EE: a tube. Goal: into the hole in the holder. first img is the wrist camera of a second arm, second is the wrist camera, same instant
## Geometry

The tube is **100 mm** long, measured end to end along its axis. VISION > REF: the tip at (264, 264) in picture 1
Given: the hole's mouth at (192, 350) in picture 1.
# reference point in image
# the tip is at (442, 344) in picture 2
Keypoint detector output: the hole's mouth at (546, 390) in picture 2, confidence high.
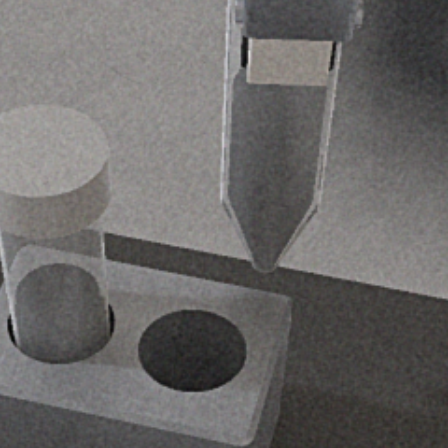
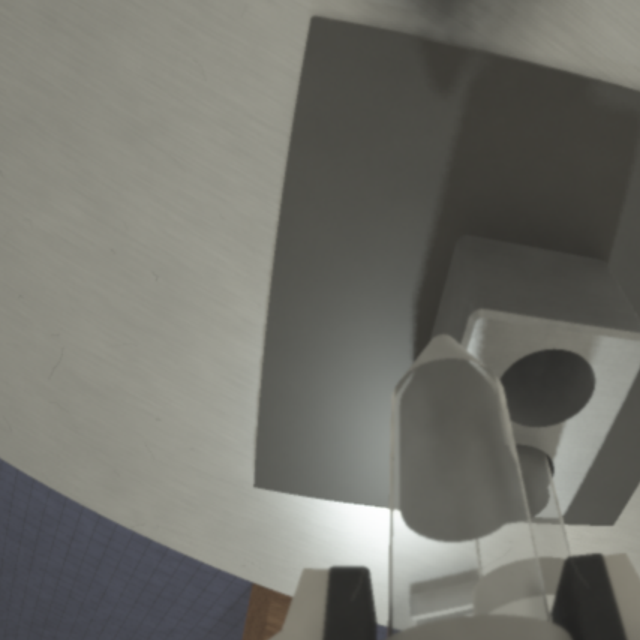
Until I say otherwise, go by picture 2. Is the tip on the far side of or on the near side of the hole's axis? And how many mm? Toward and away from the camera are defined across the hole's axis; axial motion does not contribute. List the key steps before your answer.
Picture 2: tip at (442, 344), hole at (546, 390)
Picture 1: tip at (264, 264), hole at (192, 350)
Let g be the gap along the axis, d the offset away from picture 2's camera, and s the offset to the right in picture 2
s ≈ -25.2 mm
In picture 2 it looks -19.2 mm out along the axis: 0.66 g + 0.75 d + 0.08 s = -19.2
In picture 1 it looks 19.7 mm across the axis (right is positive): -0.98 d + 0.2 s = 19.7
Solving: g = 2.7 mm, d = -25.2 mm
=> near side, 25.2 mm

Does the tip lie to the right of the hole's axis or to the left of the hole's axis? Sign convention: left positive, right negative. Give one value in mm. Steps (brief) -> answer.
Tip at (442, 344), hole at (546, 390)
Gap along the axis ≈ 2.5 mm
Pushed straight in, it lands at (442, 339)
Its miss has a component of 91.6 px left
Scale that way ≈ 3.63 px/mm
Offset = 91.6 / 3.63 = 25.2 mm
=> 25.2

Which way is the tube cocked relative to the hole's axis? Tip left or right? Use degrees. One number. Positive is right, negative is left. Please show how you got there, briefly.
Tip at (442, 344)
50 mm back along its center line: (456, 488)
If it were straight, that would be at (455, 487)
The difference has a component of 0.0 px right
At about 5.05 px/mm, that's 0.0 / 5.05 = 0.0 mm
Its back end leans asin(0.0 / 50) = 0° that way
=> 0

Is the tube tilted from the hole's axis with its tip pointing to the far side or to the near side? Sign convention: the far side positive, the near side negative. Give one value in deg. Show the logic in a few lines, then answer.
Tip at (442, 344)
50 mm back along its center line: (456, 488)
If it were straight, that would be at (455, 487)
The difference has a component of 0.8 px to the far side
At about 3.3 px/mm, that's 0.8 / 3.3 = 0.2 mm
Its back end leans asin(0.2 / 50) = 0° that way
=> 0

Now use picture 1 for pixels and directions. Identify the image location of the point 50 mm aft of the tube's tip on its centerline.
(278, 107)

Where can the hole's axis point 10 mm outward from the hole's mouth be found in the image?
(192, 323)

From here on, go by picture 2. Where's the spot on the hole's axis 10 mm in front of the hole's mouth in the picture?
(553, 412)

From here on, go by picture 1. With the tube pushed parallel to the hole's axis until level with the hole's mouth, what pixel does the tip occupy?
(264, 271)
